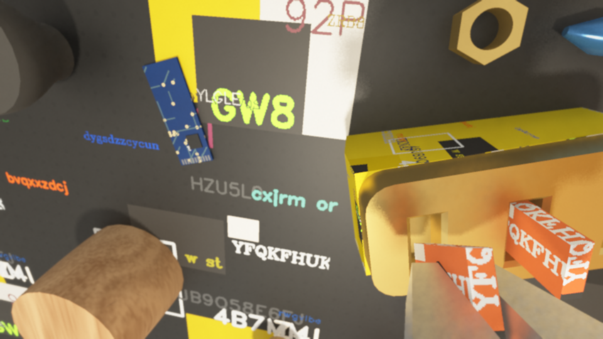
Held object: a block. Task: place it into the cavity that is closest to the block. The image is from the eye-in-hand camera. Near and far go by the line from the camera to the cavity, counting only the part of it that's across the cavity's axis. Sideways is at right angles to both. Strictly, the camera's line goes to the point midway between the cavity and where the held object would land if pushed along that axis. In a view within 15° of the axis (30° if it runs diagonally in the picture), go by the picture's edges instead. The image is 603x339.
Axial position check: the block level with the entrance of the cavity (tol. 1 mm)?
No
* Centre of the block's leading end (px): (425, 275)
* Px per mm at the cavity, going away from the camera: 2.1
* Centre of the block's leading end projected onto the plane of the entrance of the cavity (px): (414, 255)

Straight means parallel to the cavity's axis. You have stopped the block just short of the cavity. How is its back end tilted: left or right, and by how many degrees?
Right, 19°

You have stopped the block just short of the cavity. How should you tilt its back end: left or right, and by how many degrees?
Left, 19°
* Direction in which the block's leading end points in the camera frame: [-0.02, 0.22, 0.98]
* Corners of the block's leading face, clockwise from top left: (413, 243), (432, 243), (438, 308), (419, 309)

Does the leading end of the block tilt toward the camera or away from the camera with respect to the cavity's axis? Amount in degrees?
28 degrees away

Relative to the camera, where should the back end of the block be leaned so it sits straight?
Away from the camera
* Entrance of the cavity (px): (427, 248)
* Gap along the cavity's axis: 11.2 mm
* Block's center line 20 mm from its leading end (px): (457, 285)

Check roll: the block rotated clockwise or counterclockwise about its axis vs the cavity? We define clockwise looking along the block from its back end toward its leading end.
Clockwise

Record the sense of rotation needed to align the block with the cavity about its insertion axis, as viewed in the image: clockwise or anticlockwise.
anticlockwise
